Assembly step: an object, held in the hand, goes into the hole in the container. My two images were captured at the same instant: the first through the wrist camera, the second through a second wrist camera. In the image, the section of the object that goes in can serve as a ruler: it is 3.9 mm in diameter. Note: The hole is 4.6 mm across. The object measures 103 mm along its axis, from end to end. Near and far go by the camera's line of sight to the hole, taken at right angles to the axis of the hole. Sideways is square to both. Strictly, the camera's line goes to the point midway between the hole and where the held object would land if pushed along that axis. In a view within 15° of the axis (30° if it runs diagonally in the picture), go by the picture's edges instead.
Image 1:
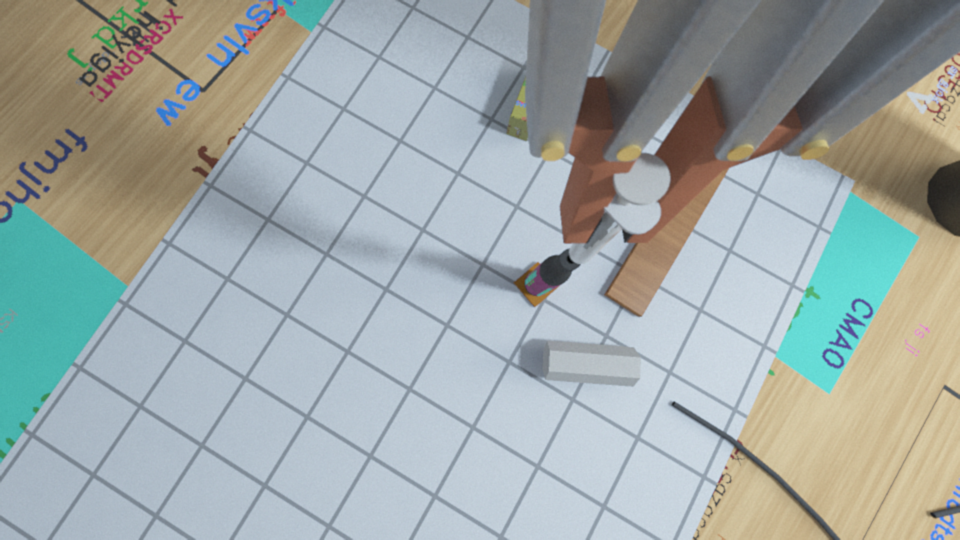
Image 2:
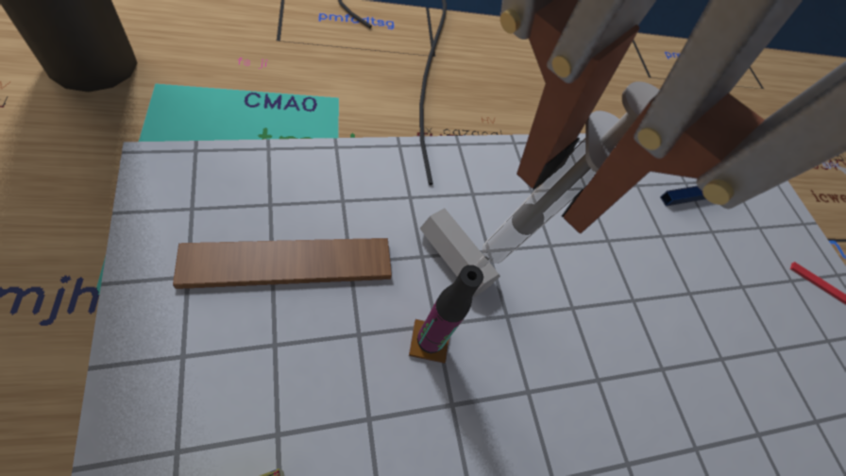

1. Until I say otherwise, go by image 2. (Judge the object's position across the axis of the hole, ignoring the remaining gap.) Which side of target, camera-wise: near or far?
Far.

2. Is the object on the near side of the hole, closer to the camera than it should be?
No

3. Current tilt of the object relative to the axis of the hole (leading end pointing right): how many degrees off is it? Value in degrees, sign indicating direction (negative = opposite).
-7

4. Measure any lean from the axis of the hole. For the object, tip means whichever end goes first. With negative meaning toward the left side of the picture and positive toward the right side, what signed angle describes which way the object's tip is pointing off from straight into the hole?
-7°

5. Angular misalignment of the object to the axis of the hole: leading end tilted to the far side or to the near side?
far side

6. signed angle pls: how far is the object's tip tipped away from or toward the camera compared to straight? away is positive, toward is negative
+2°

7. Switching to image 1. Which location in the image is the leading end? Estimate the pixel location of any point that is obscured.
(576, 258)

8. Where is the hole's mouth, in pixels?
(571, 259)

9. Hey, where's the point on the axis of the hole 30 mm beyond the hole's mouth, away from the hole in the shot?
(589, 245)

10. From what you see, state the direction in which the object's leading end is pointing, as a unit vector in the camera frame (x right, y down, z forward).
[0.10, 0.15, 0.98]

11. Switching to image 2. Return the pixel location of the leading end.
(480, 265)

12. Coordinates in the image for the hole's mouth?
(472, 275)

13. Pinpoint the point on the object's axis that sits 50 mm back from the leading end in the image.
(536, 210)

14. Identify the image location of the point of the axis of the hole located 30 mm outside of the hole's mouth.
(493, 242)

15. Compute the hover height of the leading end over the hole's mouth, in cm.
0.9 cm

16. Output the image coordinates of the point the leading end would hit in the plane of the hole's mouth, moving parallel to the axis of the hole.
(474, 273)

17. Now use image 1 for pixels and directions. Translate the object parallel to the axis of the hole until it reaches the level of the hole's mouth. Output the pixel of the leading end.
(571, 262)
